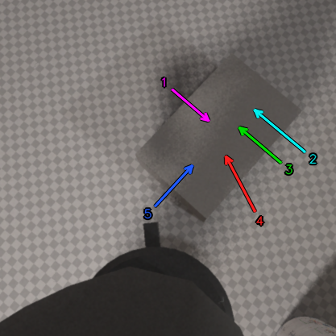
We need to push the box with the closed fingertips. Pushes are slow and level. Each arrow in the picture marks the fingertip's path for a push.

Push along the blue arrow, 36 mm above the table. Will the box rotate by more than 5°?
No.
